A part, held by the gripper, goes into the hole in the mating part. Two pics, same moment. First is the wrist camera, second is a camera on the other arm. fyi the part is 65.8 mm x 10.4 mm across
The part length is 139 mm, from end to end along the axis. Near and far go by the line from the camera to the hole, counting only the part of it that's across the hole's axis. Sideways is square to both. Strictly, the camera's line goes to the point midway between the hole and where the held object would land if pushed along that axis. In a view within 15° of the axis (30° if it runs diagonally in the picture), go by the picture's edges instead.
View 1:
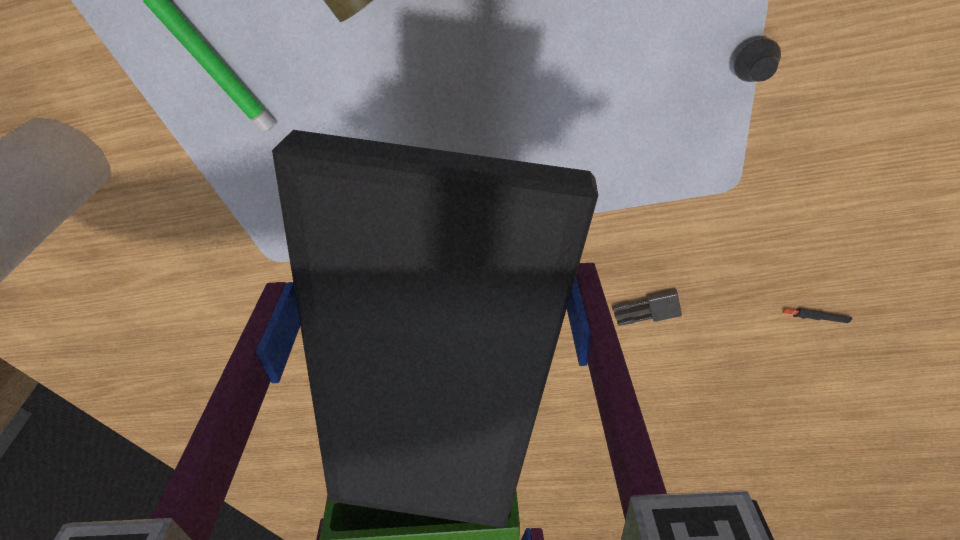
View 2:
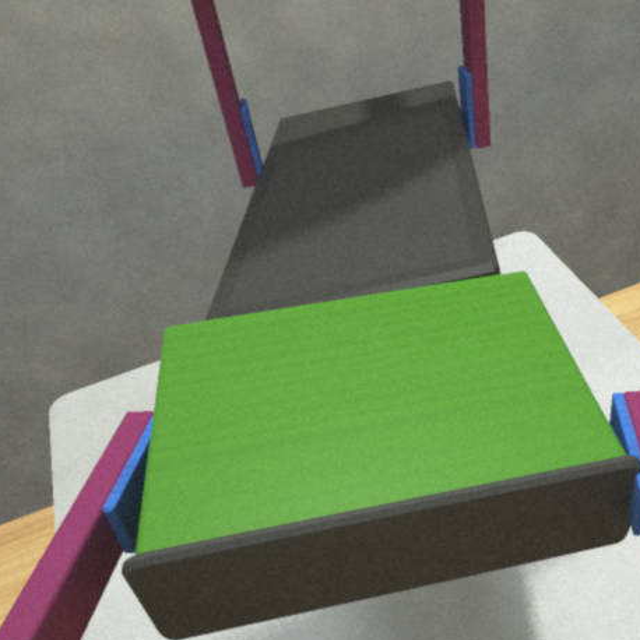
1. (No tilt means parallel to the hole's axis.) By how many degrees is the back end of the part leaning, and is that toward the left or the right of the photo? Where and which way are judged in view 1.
9°, toward the right.
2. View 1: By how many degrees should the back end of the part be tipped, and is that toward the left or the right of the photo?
9°, toward the left.
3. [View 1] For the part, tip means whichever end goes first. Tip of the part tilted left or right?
Left
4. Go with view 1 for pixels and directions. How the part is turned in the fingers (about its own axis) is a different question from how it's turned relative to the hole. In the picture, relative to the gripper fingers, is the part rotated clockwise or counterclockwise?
It's rotated clockwise.
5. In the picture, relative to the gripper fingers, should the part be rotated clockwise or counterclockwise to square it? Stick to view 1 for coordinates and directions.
It should be rotated counterclockwise.
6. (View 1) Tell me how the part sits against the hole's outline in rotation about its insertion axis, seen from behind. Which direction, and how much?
Clockwise, 9 degrees
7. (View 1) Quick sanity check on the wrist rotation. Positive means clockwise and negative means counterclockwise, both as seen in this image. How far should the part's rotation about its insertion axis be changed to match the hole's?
-9°
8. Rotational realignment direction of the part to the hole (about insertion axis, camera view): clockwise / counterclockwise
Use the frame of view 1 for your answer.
counterclockwise
